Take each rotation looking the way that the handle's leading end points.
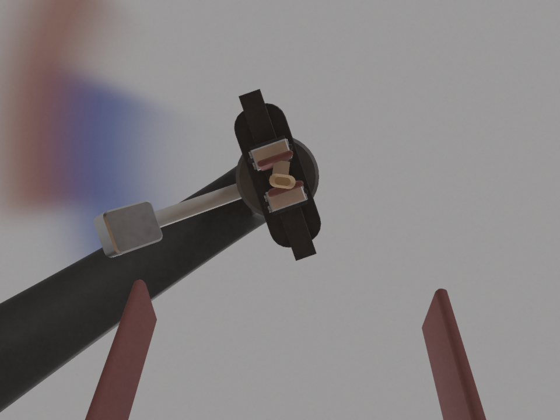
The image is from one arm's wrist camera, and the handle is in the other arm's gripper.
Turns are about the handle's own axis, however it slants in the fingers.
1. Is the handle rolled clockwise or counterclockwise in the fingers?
counterclockwise
